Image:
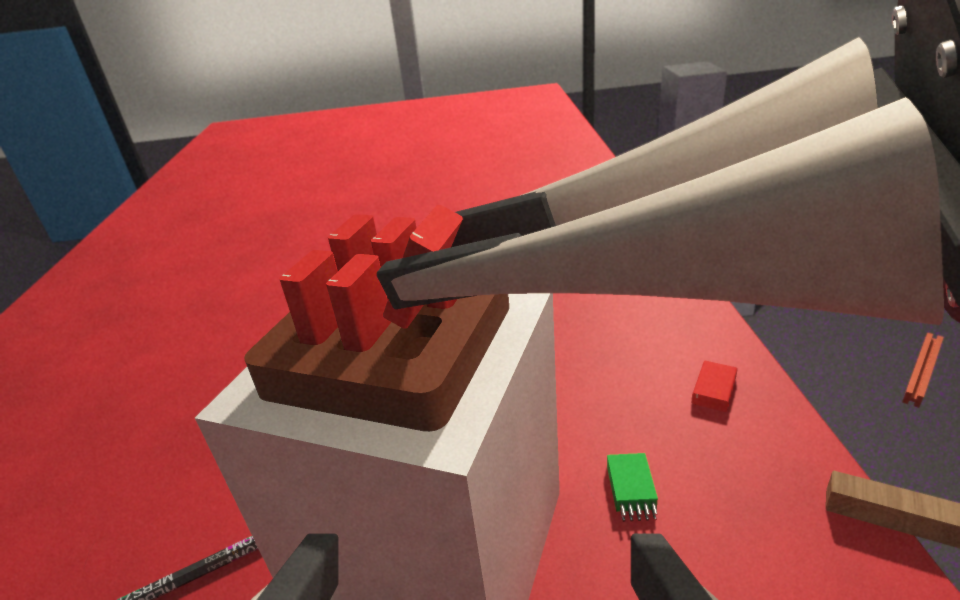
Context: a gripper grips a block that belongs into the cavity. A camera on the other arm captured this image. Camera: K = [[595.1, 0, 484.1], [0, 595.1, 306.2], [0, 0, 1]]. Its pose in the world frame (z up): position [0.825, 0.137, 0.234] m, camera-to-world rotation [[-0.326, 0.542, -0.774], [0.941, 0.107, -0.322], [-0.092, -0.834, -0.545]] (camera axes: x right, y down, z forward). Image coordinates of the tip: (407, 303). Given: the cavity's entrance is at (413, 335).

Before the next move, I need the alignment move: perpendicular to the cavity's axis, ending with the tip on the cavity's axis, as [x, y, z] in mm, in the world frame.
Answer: [0.3, 0.1, 0.0]

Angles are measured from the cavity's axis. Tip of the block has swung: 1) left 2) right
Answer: 1

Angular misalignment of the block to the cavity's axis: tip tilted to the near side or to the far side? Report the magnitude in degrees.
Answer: far side, 18°

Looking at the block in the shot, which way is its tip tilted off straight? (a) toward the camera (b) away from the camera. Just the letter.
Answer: b

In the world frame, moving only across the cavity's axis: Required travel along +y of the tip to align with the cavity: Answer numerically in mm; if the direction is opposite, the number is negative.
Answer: +0.1

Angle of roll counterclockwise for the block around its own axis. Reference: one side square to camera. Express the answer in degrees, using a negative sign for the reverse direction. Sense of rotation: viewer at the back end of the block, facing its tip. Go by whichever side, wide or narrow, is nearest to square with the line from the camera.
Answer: -11

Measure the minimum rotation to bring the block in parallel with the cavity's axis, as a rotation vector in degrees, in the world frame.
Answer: [28, -4, 0]

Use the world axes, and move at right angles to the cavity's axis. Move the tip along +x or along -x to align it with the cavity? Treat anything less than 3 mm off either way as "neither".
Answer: neither

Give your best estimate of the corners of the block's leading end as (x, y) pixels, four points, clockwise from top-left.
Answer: (409, 279), (432, 292), (405, 330), (381, 316)

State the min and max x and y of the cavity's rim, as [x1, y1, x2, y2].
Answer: [380, 313, 445, 360]

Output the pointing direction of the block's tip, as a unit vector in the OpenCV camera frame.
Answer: [-0.34, 0.65, 0.68]

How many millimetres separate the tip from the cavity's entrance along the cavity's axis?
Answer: 11.4 mm

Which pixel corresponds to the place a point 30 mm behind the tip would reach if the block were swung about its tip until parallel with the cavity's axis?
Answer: (389, 209)

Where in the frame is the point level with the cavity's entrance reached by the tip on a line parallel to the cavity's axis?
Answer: (413, 335)

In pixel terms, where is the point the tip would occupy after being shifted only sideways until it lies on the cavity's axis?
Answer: (407, 304)

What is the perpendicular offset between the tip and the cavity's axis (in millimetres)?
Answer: 0.3 mm
